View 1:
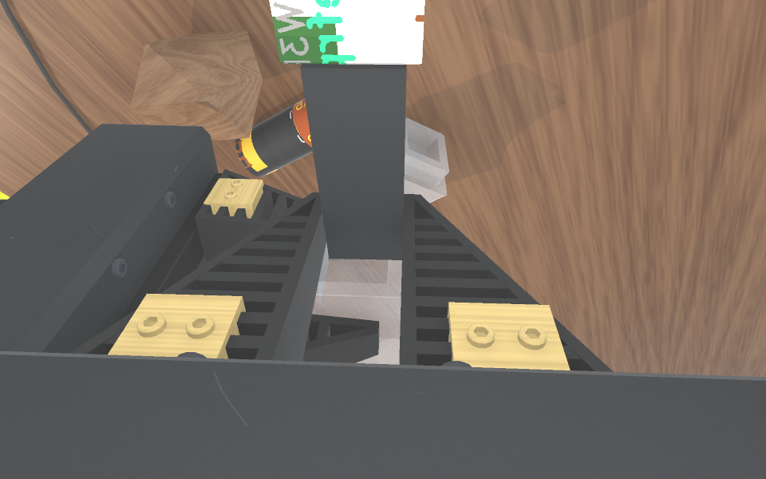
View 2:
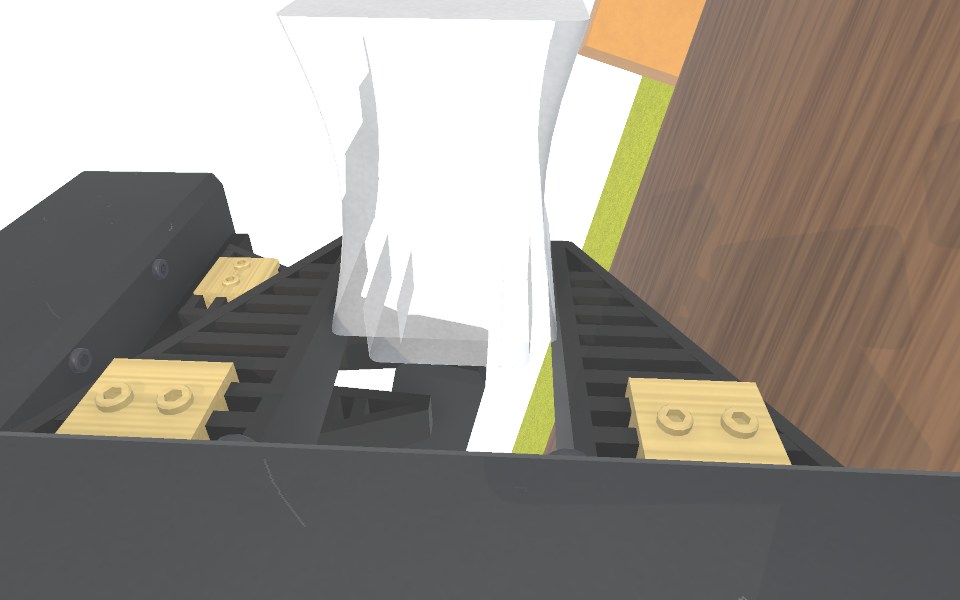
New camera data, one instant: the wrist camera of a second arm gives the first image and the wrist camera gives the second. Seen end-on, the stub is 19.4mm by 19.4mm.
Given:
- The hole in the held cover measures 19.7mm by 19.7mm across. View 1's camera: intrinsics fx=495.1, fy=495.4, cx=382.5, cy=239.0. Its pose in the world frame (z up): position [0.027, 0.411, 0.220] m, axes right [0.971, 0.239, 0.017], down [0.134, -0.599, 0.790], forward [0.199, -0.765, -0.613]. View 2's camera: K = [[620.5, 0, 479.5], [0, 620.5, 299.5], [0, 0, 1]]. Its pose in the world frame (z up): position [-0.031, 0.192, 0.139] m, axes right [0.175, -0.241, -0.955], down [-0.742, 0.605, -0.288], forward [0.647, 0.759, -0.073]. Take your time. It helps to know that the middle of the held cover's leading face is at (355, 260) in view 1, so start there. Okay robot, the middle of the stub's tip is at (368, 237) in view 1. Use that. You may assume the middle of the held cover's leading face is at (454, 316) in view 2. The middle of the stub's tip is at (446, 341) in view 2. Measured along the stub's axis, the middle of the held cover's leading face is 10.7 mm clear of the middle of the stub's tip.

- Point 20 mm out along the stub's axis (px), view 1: (370, 280)
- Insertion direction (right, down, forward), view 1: [-0.02, -0.67, -0.74]
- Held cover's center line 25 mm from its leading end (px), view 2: (452, 208)
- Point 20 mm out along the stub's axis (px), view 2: (463, 268)
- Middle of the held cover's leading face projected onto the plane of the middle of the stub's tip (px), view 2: (445, 354)
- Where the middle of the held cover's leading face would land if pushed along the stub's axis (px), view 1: (353, 236)
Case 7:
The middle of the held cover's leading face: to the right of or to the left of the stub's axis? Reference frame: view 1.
Left
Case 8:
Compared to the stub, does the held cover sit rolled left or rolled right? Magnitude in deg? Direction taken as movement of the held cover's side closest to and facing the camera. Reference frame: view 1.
0°
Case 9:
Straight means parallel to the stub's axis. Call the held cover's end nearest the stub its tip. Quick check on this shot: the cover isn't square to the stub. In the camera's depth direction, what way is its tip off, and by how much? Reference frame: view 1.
Away from the camera, 12°
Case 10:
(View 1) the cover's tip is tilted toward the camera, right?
no
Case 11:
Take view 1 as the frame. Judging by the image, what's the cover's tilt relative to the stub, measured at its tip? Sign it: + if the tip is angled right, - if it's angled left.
2°
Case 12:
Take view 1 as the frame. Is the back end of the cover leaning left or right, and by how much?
Left, 2°
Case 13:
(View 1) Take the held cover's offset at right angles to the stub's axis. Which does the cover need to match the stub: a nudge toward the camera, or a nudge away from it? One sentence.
It needs a nudge toward the camera.
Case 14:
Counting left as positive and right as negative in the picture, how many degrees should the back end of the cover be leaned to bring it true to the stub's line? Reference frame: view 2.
-12°
